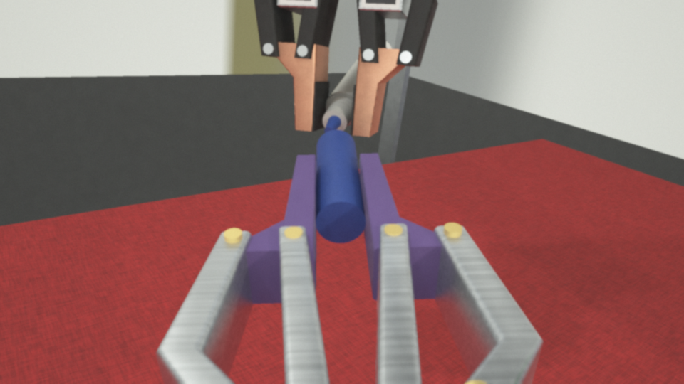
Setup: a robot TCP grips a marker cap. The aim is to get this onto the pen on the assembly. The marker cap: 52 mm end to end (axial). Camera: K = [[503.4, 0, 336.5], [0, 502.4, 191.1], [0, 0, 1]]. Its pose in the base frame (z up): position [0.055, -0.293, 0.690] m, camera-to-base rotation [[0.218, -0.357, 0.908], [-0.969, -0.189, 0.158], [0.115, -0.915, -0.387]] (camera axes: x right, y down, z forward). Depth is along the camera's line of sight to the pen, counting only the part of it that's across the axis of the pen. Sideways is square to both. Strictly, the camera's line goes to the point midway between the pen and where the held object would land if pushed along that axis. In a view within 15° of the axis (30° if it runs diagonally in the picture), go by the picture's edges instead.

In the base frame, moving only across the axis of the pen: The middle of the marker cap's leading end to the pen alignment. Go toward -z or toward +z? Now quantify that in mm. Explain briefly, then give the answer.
Move to the right ≈ -5.8 mm, along [0.06, -0.92, -0.40]
Move further from the camera ≈ 4.0 mm, along [0.14, 0.40, -0.91]
z: -5.8 × -0.4 + 4.0 × -0.91 = -1.3 mm
=> -z, 1.3 mm
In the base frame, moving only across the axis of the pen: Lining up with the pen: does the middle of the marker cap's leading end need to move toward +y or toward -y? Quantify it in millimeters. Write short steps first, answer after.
Move to the right ≈ -5.8 mm, along [0.06, -0.92, -0.40]
Move further from the camera ≈ 4.0 mm, along [0.14, 0.40, -0.91]
y: -5.8 × -0.92 + 4.0 × 0.4 = 6.9 mm
=> +y, 6.9 mm
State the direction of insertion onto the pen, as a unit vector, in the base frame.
[0.99, 0.00, 0.15]
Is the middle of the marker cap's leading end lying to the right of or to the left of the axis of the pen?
Right
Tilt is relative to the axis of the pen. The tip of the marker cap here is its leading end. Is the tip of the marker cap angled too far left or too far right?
Too far left
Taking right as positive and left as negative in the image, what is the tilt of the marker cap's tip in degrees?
-13°
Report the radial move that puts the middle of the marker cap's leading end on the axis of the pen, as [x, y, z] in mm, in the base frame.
[0.2, 6.9, -1.3]
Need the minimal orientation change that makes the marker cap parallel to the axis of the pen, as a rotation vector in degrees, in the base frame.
[2, -1, -15]
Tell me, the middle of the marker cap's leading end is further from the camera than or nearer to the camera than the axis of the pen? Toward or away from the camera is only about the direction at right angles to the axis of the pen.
Nearer
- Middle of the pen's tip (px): (328, 131)
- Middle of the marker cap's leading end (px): (336, 147)
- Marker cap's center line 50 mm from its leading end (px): (340, 218)
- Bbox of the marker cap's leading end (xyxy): [316, 129, 355, 164]
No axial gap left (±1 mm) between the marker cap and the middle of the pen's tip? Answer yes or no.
No
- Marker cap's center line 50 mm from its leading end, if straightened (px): (297, 215)
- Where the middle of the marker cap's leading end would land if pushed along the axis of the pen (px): (345, 131)
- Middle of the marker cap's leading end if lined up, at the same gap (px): (318, 147)
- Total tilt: 15°
